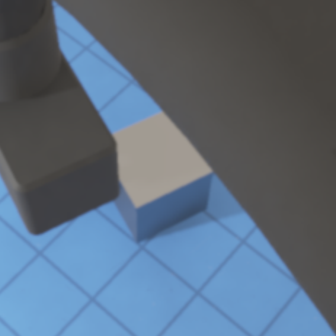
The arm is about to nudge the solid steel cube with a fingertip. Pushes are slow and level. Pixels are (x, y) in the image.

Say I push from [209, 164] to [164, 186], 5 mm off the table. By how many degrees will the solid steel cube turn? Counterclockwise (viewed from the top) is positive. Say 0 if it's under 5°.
0
